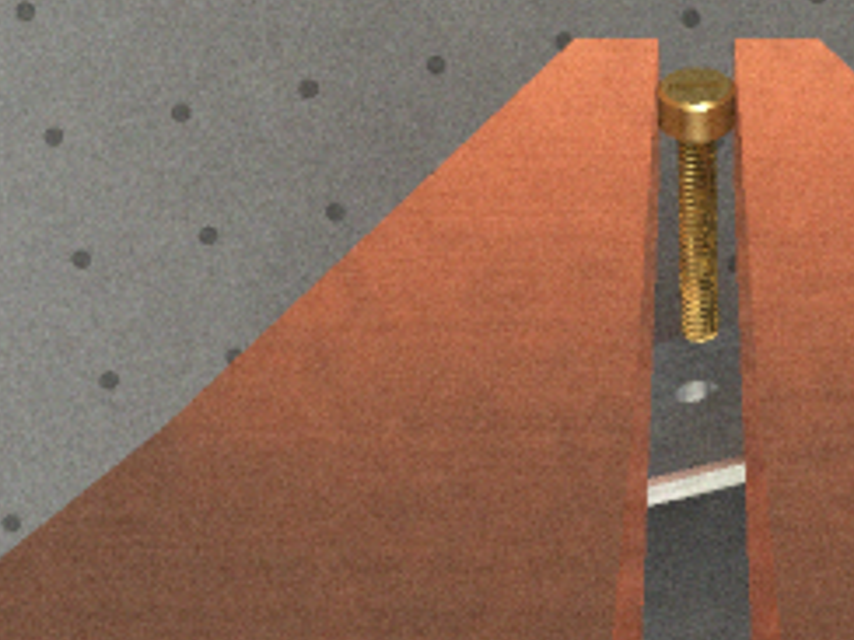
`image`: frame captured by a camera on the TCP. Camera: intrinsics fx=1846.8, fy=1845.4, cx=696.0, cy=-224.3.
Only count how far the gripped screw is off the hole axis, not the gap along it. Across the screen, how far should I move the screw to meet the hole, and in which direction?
1.5 mm to the left
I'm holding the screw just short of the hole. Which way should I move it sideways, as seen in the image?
Left.
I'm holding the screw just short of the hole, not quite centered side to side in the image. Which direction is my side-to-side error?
Rightward.
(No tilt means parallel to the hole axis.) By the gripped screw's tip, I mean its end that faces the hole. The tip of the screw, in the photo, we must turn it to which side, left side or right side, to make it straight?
right
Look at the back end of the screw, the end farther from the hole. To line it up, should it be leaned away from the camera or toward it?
Away
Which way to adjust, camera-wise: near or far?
Near.
